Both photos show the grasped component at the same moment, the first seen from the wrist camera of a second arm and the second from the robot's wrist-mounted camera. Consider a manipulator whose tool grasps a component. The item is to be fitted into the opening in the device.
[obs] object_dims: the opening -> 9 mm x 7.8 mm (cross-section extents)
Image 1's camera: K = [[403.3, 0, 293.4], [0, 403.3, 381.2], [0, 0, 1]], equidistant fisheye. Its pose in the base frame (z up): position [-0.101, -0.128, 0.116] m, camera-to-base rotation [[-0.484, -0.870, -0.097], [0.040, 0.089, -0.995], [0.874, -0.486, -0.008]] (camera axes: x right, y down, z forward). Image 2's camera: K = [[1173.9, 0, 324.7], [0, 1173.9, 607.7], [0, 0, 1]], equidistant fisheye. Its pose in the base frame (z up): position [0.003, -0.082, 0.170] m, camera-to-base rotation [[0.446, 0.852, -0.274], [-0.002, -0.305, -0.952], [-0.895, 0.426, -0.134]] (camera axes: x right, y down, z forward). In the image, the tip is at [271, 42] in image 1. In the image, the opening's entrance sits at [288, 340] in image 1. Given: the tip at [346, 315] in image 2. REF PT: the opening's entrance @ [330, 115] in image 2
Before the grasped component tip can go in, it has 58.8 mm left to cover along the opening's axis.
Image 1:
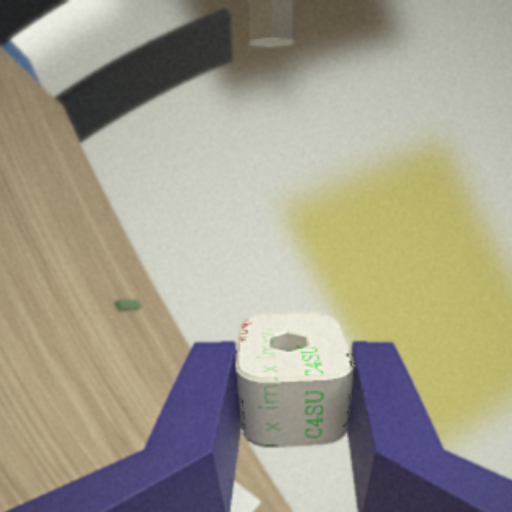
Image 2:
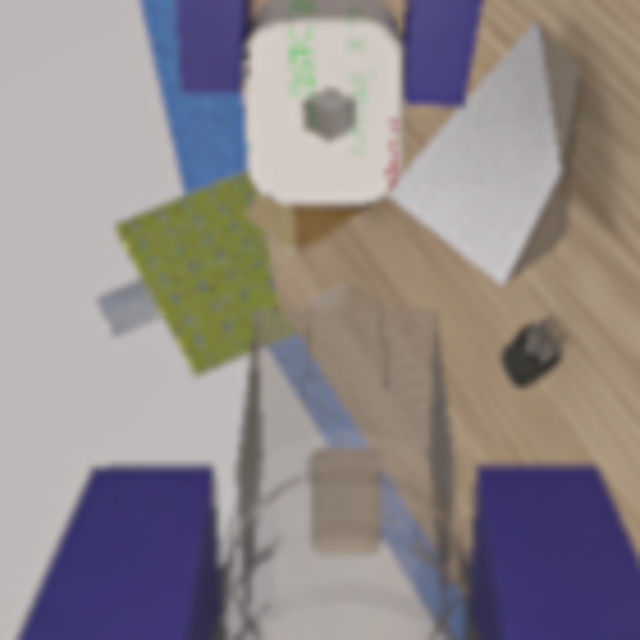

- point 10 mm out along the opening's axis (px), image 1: [287, 295]
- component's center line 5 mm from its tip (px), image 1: [271, 17]
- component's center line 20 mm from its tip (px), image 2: [346, 423]
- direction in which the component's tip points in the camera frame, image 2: [0.01, -0.68, 0.73]
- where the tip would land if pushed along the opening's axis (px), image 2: [346, 118]
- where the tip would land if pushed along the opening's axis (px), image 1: [276, 339]
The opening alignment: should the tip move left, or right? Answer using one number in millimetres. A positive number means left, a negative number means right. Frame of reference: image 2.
2
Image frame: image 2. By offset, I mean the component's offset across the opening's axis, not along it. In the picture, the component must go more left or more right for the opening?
More left
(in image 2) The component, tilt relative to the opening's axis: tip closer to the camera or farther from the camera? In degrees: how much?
1° farther
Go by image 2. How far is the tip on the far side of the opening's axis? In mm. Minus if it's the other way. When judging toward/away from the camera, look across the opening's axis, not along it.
1
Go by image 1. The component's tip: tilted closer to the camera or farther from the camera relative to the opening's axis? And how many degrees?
1° farther
